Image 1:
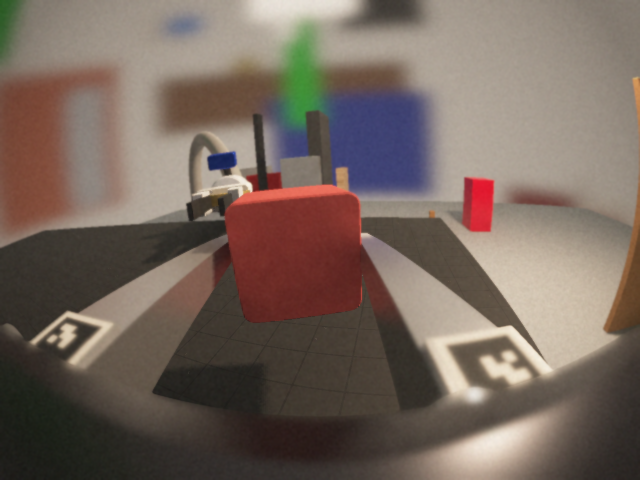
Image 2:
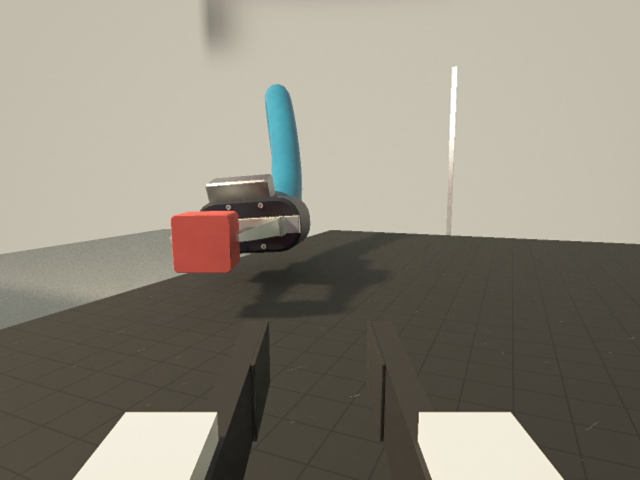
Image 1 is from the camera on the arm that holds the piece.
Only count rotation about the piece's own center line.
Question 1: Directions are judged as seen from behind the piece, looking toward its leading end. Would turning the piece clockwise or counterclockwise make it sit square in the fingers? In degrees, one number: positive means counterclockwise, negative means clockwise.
-4
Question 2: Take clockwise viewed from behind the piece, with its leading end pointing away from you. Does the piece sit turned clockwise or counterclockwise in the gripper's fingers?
counterclockwise
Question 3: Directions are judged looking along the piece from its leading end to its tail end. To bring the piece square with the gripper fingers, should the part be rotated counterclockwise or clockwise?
counterclockwise
